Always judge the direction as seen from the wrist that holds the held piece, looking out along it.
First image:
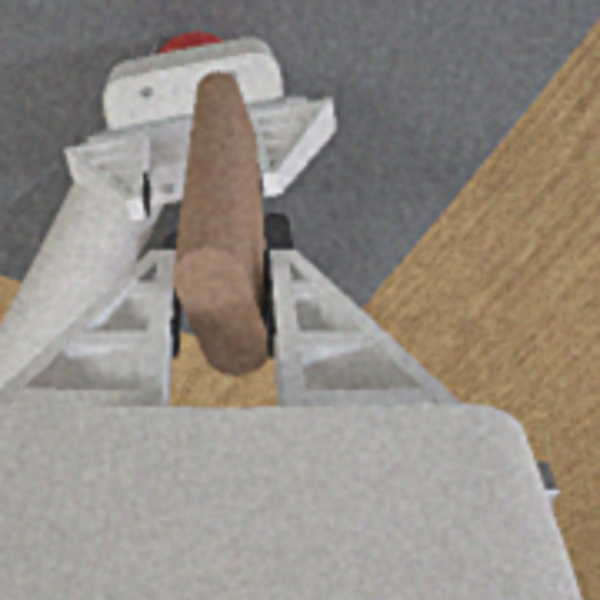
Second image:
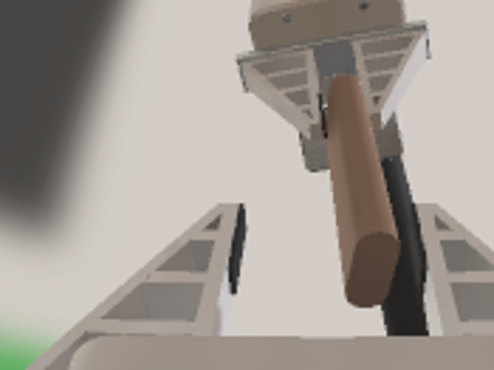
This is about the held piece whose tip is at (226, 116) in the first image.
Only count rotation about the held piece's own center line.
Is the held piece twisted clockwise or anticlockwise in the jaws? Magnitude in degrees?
18 degrees anticlockwise
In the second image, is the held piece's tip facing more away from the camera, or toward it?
Toward
